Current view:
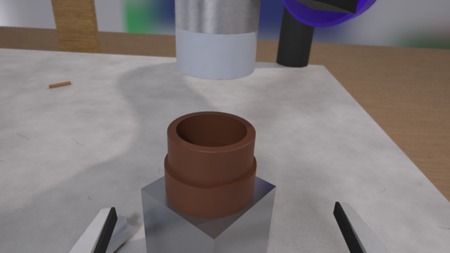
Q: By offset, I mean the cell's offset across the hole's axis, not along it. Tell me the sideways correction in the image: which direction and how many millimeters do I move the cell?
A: Left, 0.8 mm

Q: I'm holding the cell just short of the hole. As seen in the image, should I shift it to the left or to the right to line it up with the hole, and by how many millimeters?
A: To the left, 0.8 mm
